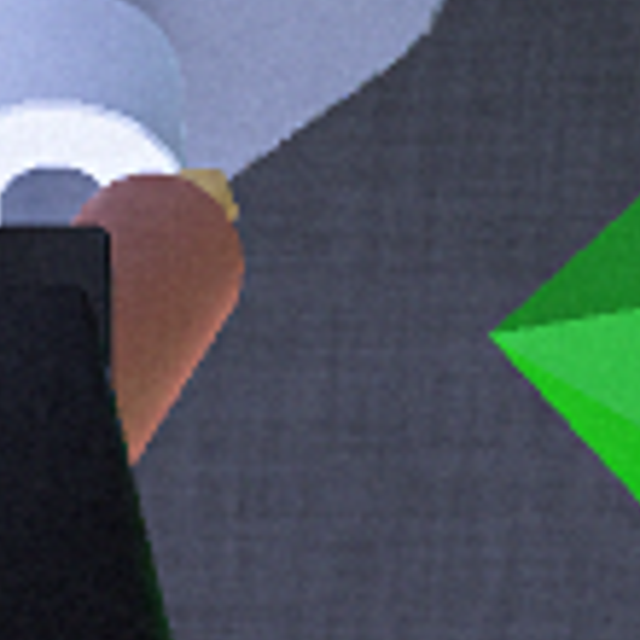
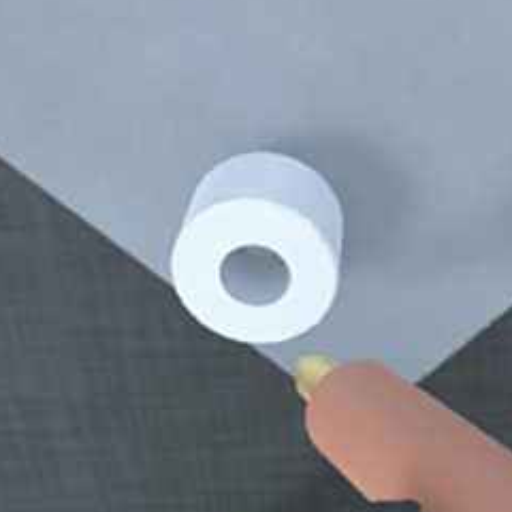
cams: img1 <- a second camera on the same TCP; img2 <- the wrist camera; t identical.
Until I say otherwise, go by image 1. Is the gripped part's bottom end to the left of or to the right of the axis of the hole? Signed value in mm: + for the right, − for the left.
11.4
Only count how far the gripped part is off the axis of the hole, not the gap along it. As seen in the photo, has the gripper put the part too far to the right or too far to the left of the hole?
It has put it too far to the right.
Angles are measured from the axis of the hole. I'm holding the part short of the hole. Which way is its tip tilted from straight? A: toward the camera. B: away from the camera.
B
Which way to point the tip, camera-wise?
Toward the camera.
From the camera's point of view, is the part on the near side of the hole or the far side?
The near side.
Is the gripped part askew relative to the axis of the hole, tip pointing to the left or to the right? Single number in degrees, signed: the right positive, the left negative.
14
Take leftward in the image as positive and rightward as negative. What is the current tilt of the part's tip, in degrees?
-14°
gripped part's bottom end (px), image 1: [219, 175]
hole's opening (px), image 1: [54, 209]
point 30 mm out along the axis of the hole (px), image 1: [54, 557]
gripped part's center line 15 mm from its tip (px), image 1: [171, 239]
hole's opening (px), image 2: [255, 276]
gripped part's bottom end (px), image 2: [295, 359]
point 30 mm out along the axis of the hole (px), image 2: [215, 448]
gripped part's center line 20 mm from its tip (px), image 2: [359, 413]
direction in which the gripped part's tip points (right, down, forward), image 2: [-0.44, -0.26, 0.86]
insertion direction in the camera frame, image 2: [-0.03, -0.56, 0.83]
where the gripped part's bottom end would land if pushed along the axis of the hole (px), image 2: [296, 357]
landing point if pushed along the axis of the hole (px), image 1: [219, 171]
